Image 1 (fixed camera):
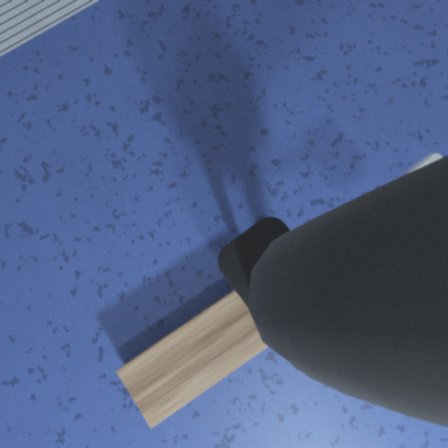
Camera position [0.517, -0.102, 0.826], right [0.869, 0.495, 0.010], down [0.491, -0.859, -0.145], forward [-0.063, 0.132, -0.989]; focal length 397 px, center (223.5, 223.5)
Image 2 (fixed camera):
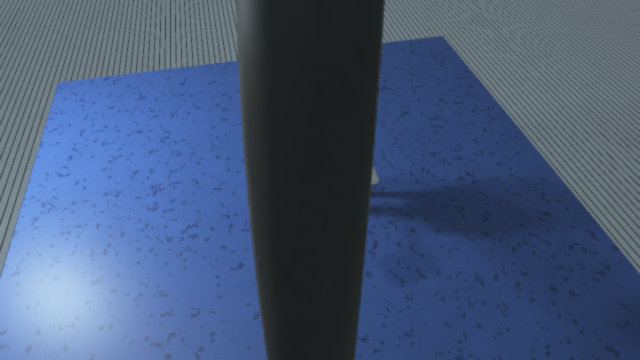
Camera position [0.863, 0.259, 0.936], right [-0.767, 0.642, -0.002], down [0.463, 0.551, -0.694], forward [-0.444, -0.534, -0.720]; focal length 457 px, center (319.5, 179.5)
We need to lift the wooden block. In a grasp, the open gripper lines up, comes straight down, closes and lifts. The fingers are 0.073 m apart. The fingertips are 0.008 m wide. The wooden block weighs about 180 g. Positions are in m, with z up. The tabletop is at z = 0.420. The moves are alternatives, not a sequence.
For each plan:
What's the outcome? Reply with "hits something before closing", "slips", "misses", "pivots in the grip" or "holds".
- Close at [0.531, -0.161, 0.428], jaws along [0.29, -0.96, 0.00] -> hits something before closing
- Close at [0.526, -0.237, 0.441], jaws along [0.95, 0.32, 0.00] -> slips
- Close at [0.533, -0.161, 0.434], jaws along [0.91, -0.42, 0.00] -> holds
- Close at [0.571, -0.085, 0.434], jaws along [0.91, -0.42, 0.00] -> misses
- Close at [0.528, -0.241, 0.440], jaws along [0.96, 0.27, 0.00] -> slips
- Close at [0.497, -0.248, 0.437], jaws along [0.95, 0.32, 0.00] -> hits something before closing
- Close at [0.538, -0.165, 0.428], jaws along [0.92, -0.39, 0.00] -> holds
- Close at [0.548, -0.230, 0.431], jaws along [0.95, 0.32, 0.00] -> slips
